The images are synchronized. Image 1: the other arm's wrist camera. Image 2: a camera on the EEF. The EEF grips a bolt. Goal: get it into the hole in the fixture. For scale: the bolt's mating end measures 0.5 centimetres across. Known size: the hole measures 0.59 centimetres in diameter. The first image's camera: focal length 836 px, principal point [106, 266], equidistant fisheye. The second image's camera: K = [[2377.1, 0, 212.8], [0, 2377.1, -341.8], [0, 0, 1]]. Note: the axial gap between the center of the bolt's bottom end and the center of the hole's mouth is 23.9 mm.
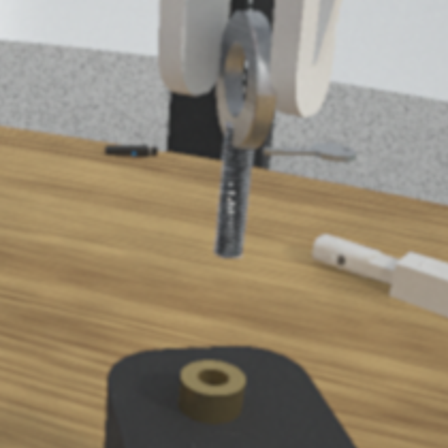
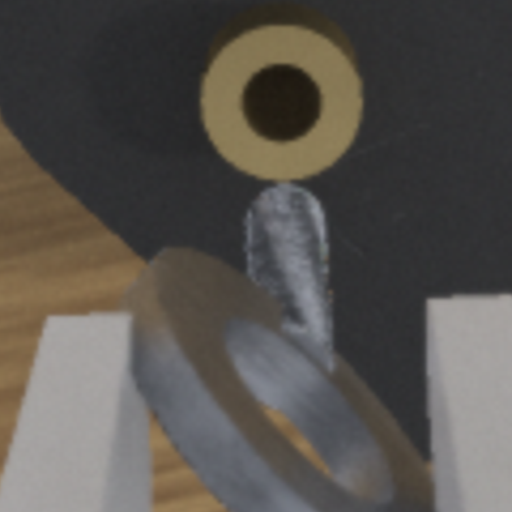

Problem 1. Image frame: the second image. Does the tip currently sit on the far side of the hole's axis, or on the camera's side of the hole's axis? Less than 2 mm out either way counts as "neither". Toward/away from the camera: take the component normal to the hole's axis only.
neither
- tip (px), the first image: [228, 254]
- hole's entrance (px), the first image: [213, 377]
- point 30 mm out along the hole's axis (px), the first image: [231, 219]
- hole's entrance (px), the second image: [281, 103]
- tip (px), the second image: [285, 221]
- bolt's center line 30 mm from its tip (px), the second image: [288, 436]
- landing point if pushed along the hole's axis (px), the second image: [283, 103]
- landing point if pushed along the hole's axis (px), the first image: [213, 377]
